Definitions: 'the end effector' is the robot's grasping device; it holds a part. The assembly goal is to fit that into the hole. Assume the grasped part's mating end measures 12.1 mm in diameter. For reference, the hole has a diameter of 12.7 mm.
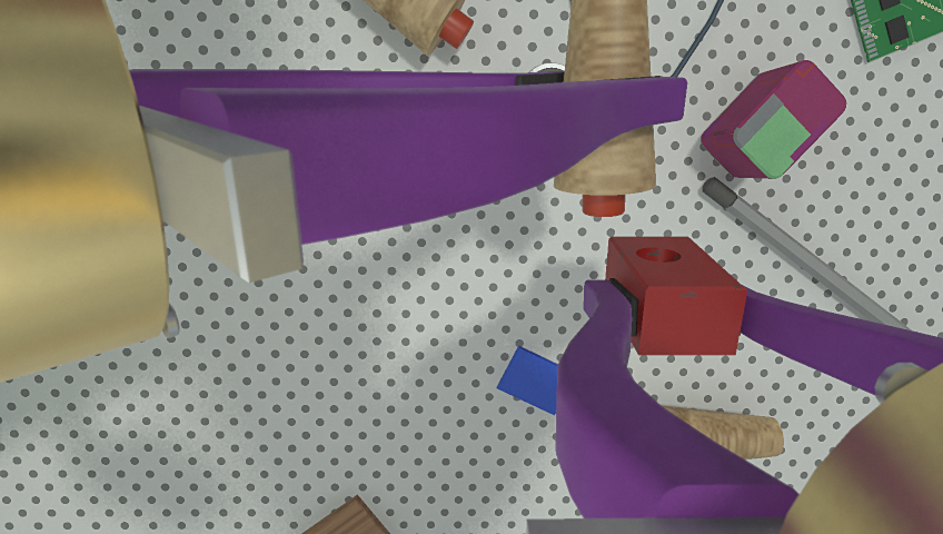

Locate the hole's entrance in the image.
[658, 254]
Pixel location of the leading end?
[603, 212]
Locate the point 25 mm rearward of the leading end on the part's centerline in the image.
[605, 123]
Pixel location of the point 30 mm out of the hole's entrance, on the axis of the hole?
[670, 151]
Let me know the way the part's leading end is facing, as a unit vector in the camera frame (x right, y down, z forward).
[0.05, 0.95, 0.31]
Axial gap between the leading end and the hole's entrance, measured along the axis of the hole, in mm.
11.9 mm
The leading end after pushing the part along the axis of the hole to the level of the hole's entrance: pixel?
[600, 251]
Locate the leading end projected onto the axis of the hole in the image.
[663, 215]
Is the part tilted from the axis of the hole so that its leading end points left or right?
Right
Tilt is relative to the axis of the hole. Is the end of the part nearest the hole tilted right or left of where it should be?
right
